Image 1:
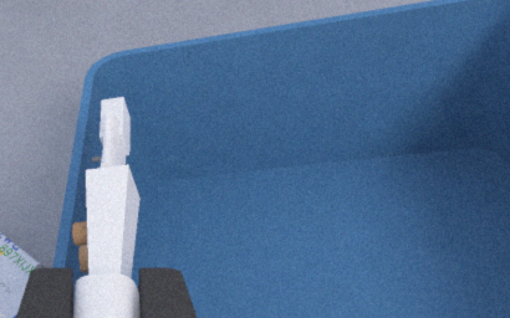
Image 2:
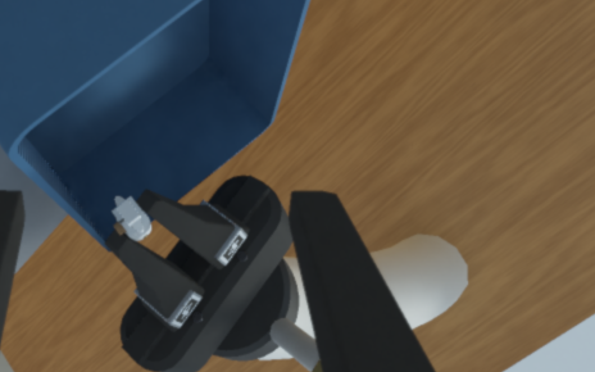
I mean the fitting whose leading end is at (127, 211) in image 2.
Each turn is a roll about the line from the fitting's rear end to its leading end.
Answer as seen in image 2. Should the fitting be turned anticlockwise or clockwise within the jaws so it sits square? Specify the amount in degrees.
Anticlockwise, 14°
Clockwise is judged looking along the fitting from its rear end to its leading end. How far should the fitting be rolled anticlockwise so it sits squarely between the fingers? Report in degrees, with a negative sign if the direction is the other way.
-14
